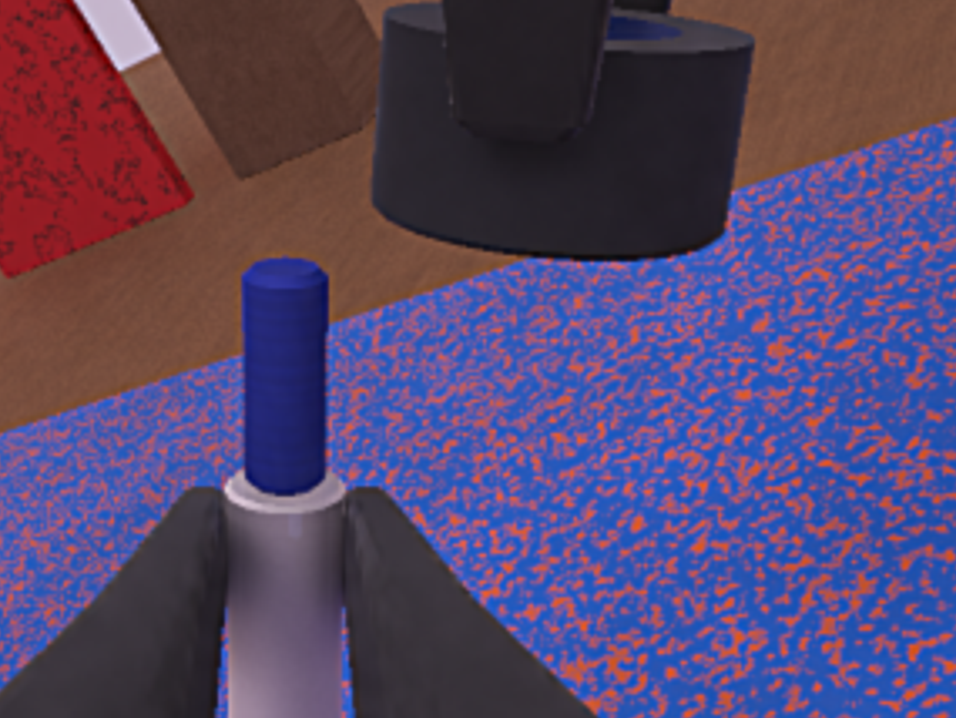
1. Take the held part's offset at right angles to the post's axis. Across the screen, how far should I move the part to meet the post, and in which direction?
26.8 mm to the left
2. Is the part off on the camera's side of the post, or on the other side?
the other side
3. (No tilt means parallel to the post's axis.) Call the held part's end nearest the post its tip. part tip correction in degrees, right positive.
2.9
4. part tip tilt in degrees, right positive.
-2.9
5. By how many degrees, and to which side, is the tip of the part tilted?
2.9° to the left
